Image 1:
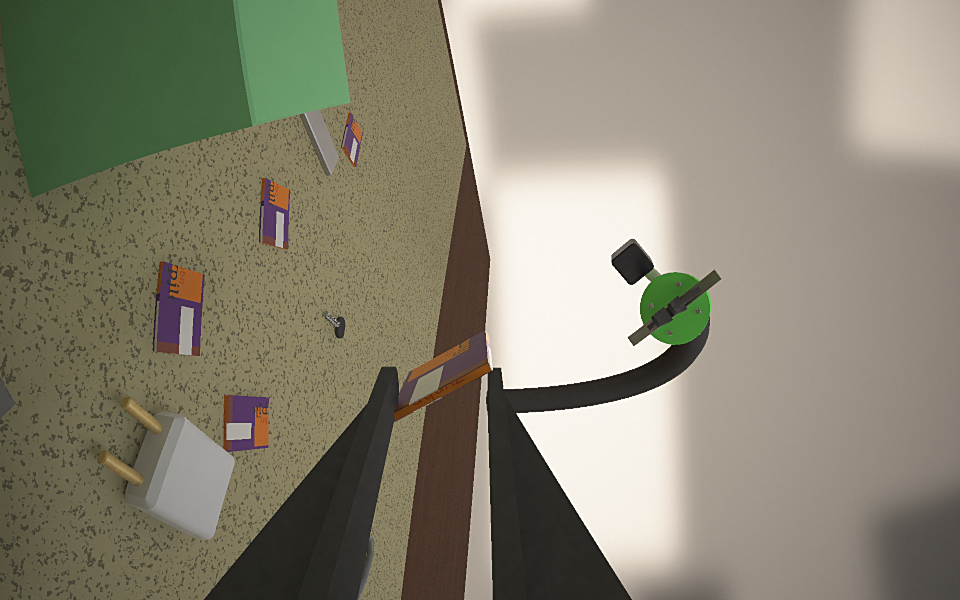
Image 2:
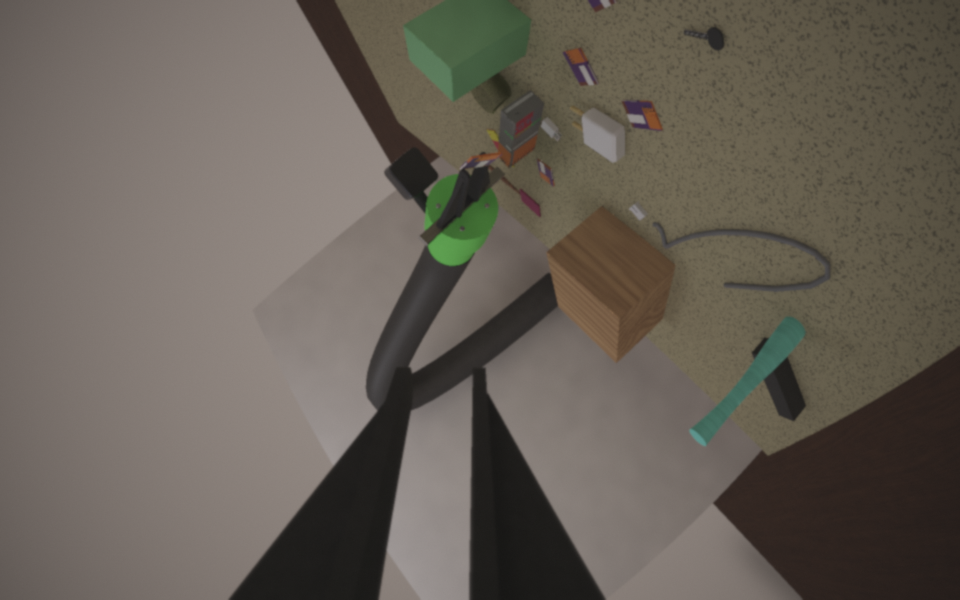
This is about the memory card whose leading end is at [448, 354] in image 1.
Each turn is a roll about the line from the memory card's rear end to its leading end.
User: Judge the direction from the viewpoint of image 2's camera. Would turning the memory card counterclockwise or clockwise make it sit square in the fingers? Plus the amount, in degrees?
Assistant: 29° counterclockwise
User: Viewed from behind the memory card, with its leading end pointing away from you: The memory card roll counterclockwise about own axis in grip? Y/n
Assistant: Yes
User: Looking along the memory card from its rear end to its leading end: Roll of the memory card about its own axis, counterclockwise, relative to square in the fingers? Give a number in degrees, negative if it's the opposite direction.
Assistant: 29
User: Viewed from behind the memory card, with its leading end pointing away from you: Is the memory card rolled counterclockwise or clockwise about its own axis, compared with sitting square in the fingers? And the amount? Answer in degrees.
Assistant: 29° counterclockwise
